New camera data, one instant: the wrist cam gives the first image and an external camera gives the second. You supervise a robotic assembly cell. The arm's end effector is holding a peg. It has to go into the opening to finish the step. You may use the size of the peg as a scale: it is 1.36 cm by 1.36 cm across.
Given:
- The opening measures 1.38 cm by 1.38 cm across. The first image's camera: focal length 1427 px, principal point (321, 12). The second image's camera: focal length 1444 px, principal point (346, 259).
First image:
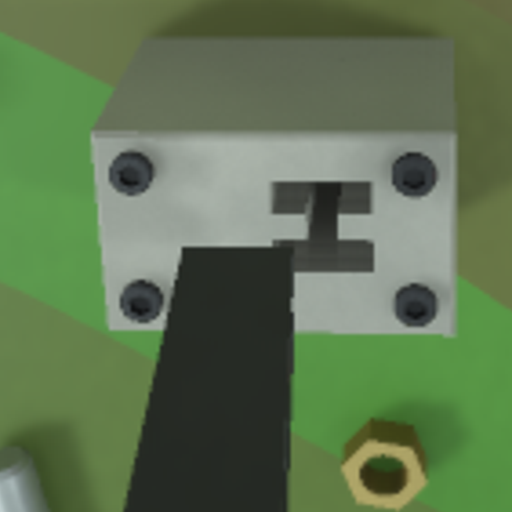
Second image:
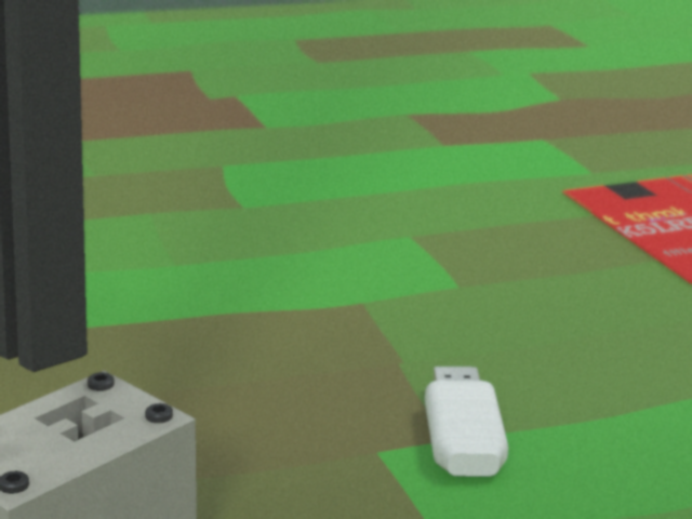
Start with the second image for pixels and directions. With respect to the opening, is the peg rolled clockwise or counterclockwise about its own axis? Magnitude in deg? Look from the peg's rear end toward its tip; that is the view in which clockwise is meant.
clockwise, 2°
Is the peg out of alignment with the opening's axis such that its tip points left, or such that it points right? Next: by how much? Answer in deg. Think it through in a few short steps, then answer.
Tip at (40, 356)
50 mm back along its center line: (32, 120)
If it were straight, that would be at (26, 127)
The difference has a component of 6.2 px right
At about 5.26 px/mm, that's 6.2 / 5.26 = 1.2 mm
Its rear end leans asin(1.2 / 50) = 1° that way, so its tip points left
=> left, 1°
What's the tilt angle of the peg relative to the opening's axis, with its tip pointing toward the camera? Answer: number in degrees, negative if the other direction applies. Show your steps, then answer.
Tip at (40, 356)
50 mm back along its center line: (32, 120)
If it were straight, that would be at (26, 127)
The difference has a component of 8.6 px away from the camera
At about 1.67 px/mm, that's 8.6 / 1.67 = 5.1 mm
Its rear end leans asin(5.1 / 50) = 6° that way, so its tip points toward the camera
=> 6
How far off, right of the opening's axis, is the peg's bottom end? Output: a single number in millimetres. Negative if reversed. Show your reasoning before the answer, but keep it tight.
Tip at (40, 356), opening at (79, 418)
Gap along the axis ≈ 18.3 mm
Pushed straight in, it lands at (45, 433)
Its miss has a component of 34.8 px left
Scale that way ≈ 4.76 px/mm
Offset = 34.8 / 4.76 = 7.3 mm
=> -7.3
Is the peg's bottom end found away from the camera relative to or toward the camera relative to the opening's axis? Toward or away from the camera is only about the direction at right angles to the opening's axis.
toward
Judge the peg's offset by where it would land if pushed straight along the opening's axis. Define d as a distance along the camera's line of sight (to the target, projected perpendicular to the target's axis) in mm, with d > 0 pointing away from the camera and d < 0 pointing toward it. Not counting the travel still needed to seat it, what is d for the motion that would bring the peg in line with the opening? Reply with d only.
5.1
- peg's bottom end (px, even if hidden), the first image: (239, 294)
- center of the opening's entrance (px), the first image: (322, 227)
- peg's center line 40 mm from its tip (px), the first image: (216, 478)
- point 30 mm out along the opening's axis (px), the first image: (302, 347)
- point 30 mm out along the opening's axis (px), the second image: (73, 293)
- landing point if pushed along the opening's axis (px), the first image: (257, 225)
